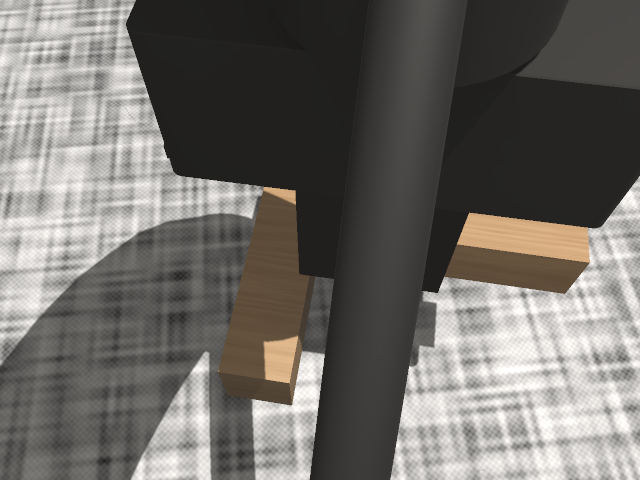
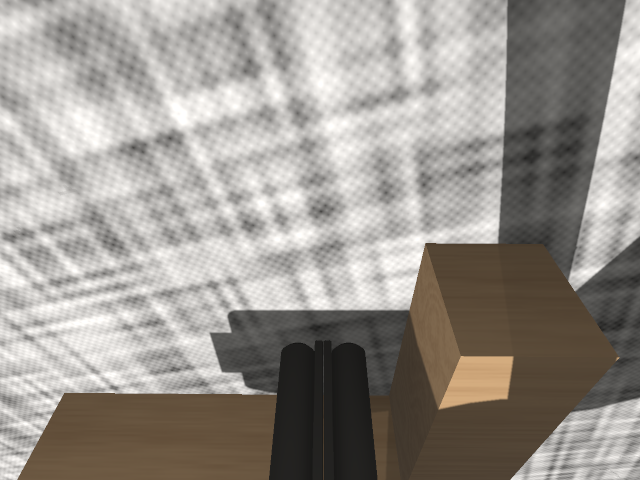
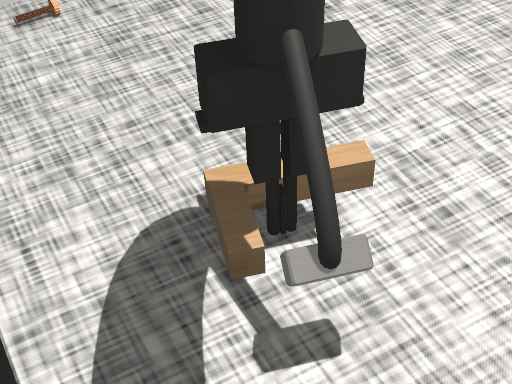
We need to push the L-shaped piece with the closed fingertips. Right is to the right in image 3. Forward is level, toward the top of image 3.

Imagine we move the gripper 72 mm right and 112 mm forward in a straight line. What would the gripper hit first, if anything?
The L-shaped piece
